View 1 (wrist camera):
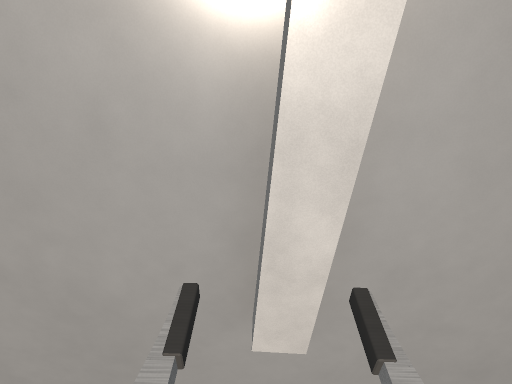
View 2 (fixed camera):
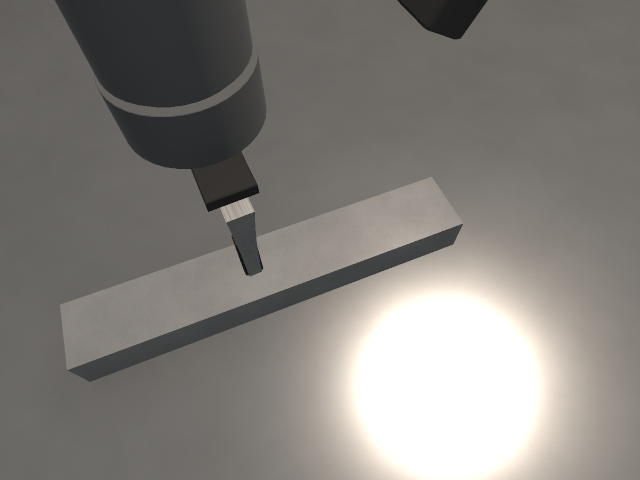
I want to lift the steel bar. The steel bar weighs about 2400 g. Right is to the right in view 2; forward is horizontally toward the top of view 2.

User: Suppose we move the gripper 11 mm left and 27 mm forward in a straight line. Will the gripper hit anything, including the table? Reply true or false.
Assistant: false
